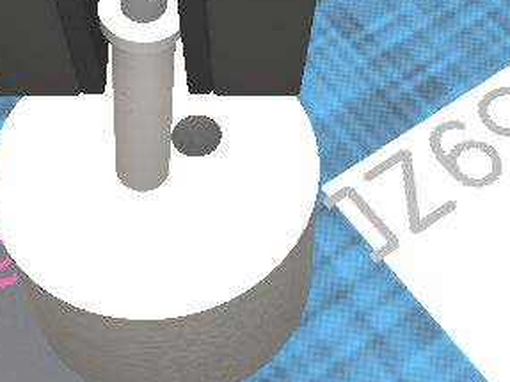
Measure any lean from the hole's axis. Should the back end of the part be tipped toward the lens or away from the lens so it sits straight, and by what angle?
Away from the lens, 4°

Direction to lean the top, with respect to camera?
Away from the camera.

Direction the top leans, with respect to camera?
Toward the camera.

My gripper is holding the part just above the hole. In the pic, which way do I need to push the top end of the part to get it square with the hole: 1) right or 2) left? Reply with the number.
2

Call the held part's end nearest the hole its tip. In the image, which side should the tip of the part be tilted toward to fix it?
Right

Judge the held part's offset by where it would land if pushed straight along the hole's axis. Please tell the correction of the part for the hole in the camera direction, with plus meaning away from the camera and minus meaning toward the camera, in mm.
+10.2 mm

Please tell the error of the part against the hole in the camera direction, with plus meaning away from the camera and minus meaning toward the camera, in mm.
-10.2 mm

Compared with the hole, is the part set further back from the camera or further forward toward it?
Further forward

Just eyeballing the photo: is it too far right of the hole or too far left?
It's too far left.

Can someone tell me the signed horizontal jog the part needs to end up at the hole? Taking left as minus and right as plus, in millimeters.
+7.3 mm
